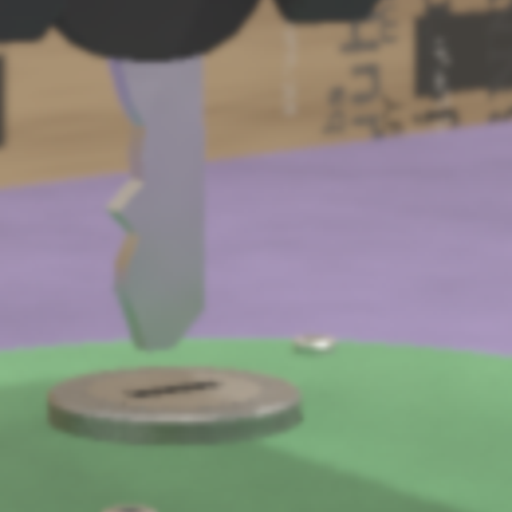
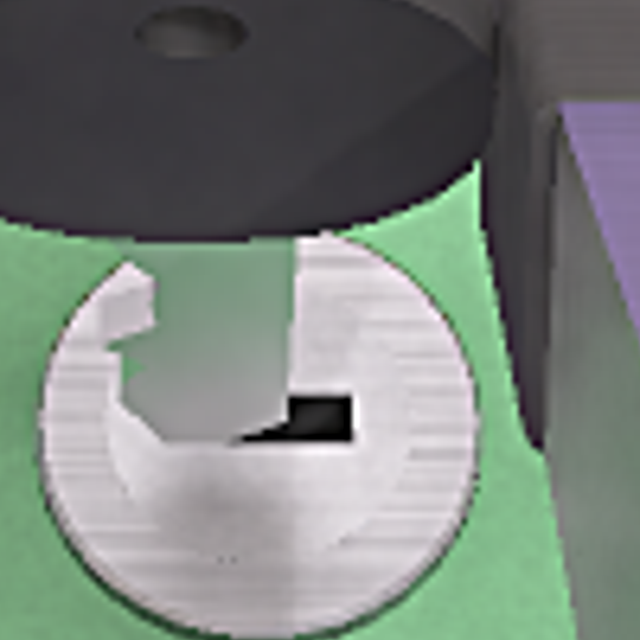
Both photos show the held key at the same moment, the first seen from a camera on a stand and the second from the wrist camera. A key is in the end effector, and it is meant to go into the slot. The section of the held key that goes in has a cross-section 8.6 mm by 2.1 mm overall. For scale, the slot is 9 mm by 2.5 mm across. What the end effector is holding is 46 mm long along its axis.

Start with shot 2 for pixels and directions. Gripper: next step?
Shift the key 3.2 mm to the right and 2.0 mm away from the viewer. Then guide it straight in.
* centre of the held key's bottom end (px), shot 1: [154, 348]
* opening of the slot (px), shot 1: [174, 389]
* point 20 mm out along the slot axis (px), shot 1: [173, 153]
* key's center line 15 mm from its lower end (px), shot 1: [153, 168]
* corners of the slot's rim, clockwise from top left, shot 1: [120, 393], [210, 381], [227, 386], [137, 398]
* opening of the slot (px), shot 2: [259, 418]
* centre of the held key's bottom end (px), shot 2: [191, 423]
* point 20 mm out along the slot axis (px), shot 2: [267, 246]
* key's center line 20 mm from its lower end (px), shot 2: [191, 246]
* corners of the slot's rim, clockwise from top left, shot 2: [165, 393], [353, 394], [353, 444], [164, 443]
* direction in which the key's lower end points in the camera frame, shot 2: [0.00, 0.44, 0.90]
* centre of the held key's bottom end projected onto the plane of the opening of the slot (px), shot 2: [191, 456]
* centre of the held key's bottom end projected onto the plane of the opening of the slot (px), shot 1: [154, 398]
